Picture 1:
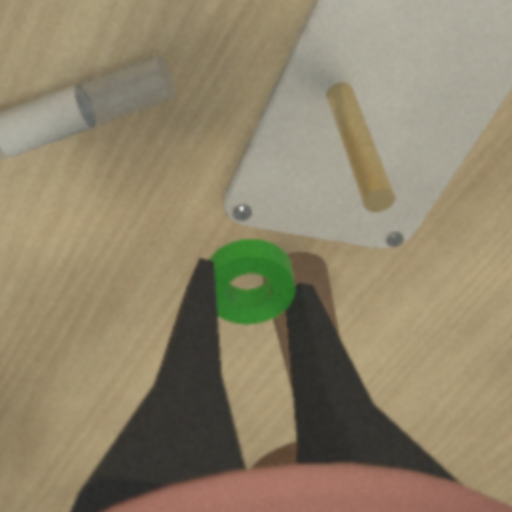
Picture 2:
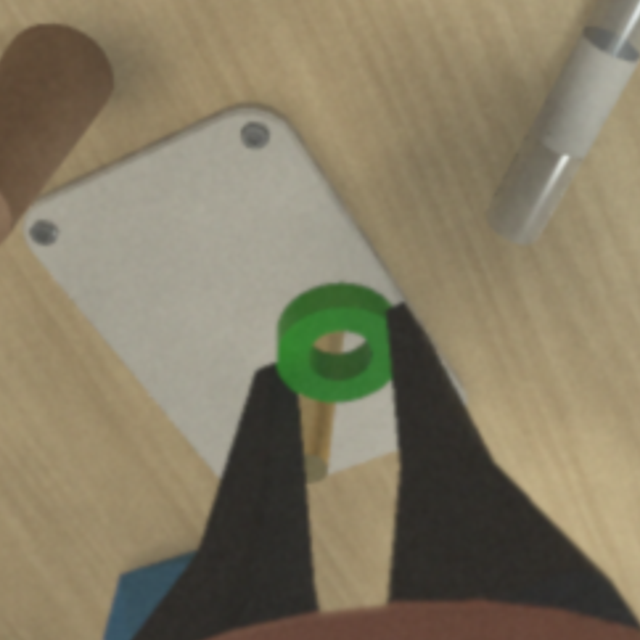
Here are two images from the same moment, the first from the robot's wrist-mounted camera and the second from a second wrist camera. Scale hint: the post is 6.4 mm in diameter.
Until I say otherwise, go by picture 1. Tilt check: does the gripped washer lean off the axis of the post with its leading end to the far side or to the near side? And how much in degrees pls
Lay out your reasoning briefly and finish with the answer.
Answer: Leading end at (248,271)
10 mm back along its center line: (251,308)
If it were straight, that would be at (254,312)
The difference has a component of 4.7 px to the near side
At about 3.35 px/mm, that's 4.7 / 3.35 = 1.4 mm
Its rear end leans asin(1.4 / 10) = 8° that way, so its leading end points to the far side
So: 8° to the far side
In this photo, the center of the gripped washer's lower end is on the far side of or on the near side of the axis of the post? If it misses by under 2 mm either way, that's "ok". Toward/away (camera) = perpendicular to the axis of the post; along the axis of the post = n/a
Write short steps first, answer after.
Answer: Picture 1: leading end at (248,271), post at (379,200)
Picture 2: leading end at (337,329), post at (307,468)
Let g be the gap along the axis, d the offset away from picture 1's camera, and s the offset to the right in picture 1
s ≈ -28.5 mm
In picture 1 it looks 4.6 mm out along the axis: 0.74 g + 0.67 d + 0.09 s = 4.6
In picture 2 it looks 1.4 mm across the axis (right is positive): -0.94 d - 0.34 s = 1.4
Solving: g = 1.7 mm, d = 8.8 mm
So: far side
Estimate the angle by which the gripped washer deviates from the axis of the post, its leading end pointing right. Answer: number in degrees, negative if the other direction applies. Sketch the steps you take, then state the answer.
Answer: Leading end at (248,271)
10 mm back along its center line: (251,308)
If it were straight, that would be at (254,312)
The difference has a component of 2.1 px left
At about 5.29 px/mm, that's 2.1 / 5.29 = 0.4 mm
Its rear end leans asin(0.4 / 10) = 2° that way, so its leading end points right
So: 2
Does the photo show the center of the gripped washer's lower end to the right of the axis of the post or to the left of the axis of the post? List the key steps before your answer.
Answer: Leading end at (248,271), post at (379,200)
Gap along the axis ≈ 1.4 mm
Pushed straight on, it lands at (247,266)
Its miss has a component of 144.2 px left
Scale that way ≈ 5.05 px/mm
Offset = 144.2 / 5.05 = 28.6 mm
So: left
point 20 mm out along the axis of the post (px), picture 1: (408,280)
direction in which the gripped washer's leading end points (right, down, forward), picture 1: [-0.10, -0.49, 0.87]
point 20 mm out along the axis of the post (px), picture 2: (291,579)
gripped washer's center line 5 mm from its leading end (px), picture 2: (339,353)
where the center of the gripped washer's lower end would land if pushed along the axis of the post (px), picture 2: (338,322)
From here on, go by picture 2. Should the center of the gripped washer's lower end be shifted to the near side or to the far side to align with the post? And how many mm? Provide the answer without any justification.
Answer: 29.9 mm to the far side
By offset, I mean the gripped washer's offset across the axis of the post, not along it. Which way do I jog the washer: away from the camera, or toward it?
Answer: away
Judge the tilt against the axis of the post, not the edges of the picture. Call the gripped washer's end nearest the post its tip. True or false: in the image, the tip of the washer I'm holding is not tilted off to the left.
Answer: False
